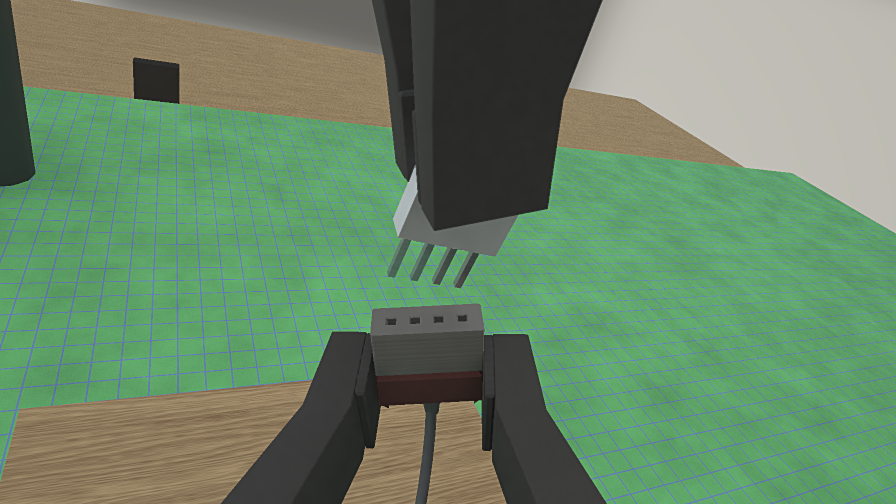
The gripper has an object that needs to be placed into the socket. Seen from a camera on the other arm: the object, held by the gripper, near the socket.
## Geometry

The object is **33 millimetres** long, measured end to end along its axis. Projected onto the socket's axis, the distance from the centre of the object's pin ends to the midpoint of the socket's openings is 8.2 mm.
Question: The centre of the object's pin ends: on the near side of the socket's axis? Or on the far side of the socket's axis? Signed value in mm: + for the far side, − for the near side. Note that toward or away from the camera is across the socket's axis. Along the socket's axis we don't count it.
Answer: 3.0
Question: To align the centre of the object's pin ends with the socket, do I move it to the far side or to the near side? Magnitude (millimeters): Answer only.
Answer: Near side, 3.0 mm
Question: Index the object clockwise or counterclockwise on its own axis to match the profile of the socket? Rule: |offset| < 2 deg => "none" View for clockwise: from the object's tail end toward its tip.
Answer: Clockwise
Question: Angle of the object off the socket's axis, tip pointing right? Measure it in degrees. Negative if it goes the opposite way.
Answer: -24
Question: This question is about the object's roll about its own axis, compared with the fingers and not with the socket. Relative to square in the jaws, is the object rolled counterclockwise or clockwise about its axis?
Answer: Clockwise
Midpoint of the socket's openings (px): (427, 319)
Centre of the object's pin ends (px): (424, 280)
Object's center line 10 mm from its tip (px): (442, 243)
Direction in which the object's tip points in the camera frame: [-0.38, 0.77, 0.51]
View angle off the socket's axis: 48 deg
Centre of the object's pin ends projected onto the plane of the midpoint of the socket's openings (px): (426, 309)
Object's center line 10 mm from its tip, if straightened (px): (422, 240)
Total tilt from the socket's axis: 24 deg
